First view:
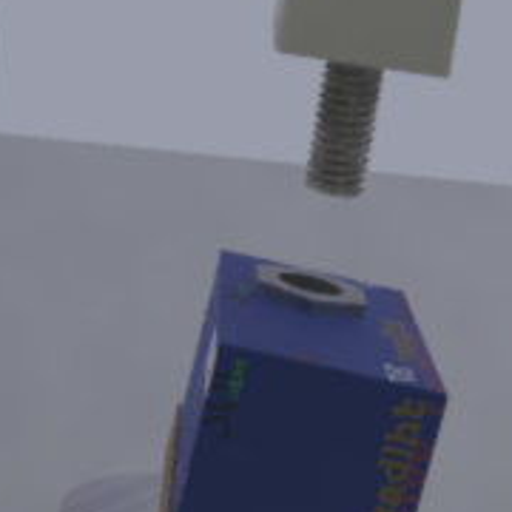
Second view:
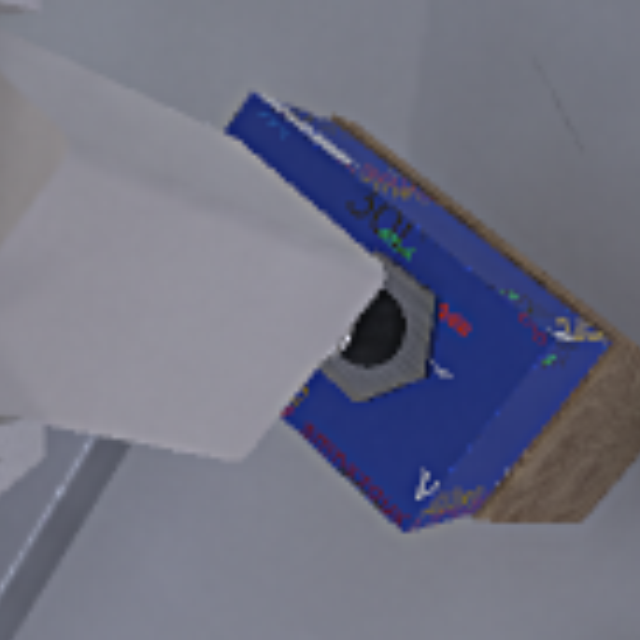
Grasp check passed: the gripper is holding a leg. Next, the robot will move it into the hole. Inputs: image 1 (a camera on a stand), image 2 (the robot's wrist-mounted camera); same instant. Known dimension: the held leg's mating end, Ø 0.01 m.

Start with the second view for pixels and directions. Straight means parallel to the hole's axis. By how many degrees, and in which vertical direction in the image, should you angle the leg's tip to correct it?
6° up
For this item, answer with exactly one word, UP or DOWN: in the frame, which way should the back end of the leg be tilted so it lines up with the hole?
DOWN
